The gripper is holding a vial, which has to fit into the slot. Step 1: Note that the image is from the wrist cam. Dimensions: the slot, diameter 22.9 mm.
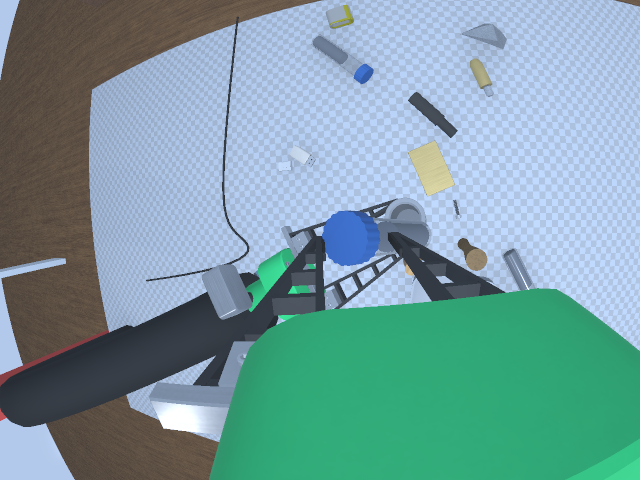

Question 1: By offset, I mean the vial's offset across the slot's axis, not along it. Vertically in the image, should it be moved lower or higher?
Higher

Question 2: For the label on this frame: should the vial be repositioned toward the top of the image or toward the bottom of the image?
Top

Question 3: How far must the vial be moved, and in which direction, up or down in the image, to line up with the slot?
13 mm up

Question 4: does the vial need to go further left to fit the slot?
yes

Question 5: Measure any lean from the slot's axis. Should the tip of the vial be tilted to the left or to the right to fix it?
The tip should be tilted to the left.

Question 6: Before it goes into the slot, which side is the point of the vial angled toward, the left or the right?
It's angled toward the right.

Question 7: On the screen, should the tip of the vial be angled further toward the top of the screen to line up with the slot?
No

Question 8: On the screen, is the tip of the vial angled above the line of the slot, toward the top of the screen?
Yes
